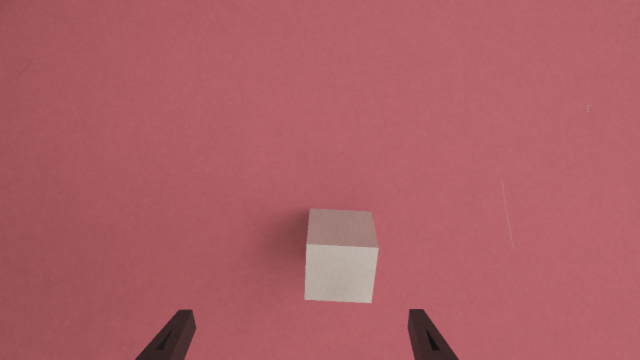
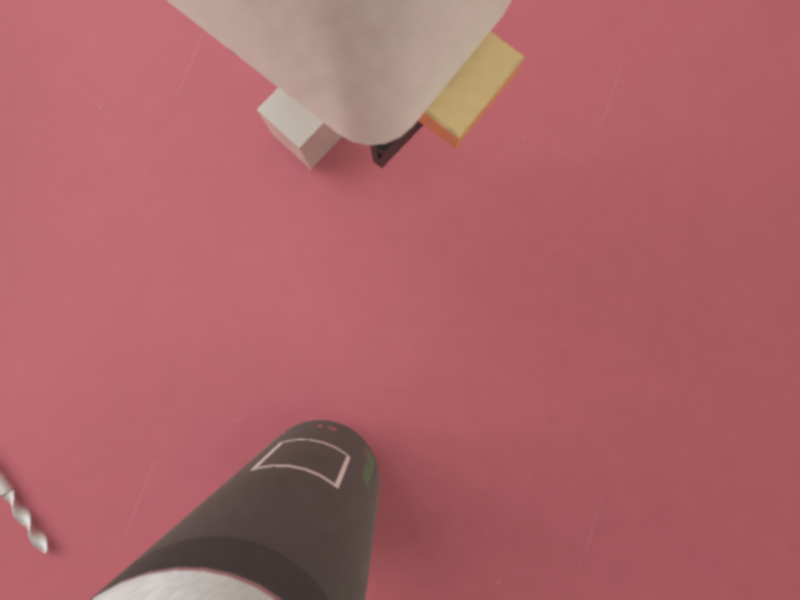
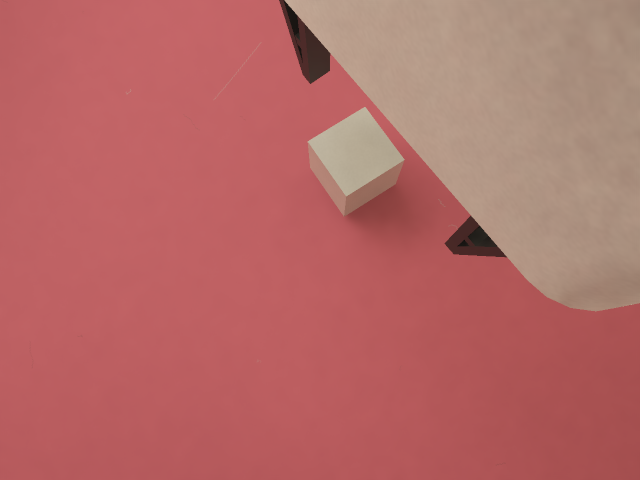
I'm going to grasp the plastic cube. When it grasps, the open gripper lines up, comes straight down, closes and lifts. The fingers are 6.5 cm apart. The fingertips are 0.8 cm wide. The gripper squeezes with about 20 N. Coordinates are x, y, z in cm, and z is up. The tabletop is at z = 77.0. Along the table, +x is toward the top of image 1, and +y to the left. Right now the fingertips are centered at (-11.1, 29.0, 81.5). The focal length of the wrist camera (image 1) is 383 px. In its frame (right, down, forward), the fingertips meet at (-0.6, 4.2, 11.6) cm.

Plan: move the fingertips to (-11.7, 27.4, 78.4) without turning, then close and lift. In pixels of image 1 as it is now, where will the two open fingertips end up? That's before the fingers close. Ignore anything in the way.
(261, 271) and (431, 270)

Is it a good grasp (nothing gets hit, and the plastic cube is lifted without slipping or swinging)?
Yes
